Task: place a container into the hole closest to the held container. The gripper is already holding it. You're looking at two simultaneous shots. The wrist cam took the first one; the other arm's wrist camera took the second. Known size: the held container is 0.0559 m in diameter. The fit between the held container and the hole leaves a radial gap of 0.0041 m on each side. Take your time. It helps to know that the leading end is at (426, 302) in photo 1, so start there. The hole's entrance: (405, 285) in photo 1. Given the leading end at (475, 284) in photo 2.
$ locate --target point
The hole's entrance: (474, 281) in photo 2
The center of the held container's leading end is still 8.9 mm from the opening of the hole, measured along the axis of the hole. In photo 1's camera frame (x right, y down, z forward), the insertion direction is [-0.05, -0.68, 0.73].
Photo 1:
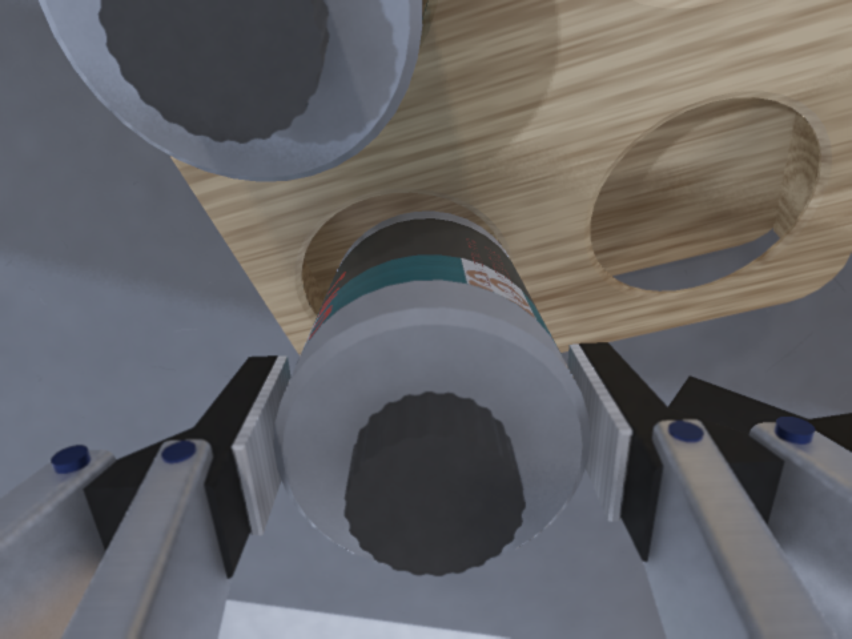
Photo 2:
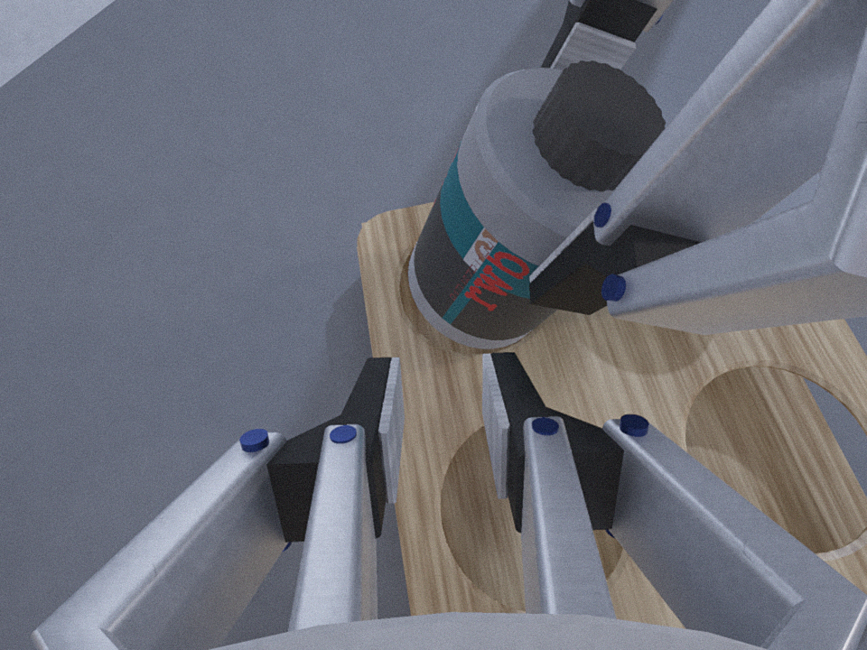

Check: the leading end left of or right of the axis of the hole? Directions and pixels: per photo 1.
Right
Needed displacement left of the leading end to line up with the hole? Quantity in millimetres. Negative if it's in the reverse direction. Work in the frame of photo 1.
6.1
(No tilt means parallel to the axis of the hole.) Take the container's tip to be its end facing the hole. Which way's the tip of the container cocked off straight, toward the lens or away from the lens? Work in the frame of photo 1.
Away
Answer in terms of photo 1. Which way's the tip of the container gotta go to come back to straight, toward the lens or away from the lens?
Toward
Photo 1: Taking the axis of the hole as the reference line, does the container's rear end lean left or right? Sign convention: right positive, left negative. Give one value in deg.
-1
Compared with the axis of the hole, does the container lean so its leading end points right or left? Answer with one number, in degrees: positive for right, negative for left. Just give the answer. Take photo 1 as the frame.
1
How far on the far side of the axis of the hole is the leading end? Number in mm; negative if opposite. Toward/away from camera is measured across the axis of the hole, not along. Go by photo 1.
-0.4
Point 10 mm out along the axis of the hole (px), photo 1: (406, 306)
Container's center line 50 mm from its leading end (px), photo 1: (429, 387)
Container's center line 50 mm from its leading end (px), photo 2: (535, 207)
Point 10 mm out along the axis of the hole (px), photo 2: (474, 269)
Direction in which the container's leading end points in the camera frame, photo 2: [-0.28, 0.37, 0.89]
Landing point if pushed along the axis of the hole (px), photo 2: (475, 294)
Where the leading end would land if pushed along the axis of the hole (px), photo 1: (424, 283)
